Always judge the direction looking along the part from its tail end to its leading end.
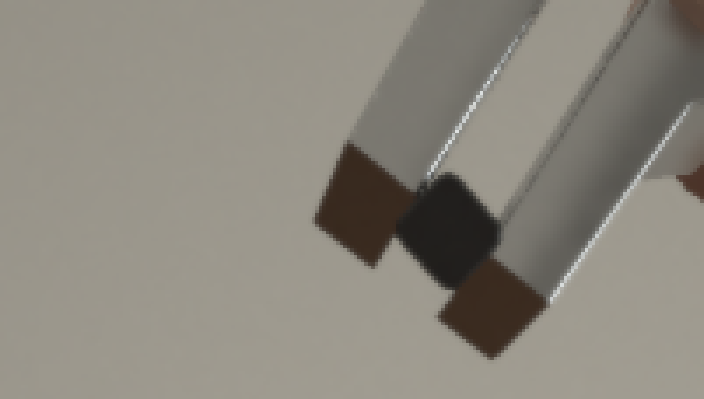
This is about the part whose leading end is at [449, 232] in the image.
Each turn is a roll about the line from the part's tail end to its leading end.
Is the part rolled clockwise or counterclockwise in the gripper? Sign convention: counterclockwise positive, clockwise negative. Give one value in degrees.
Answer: 10.1
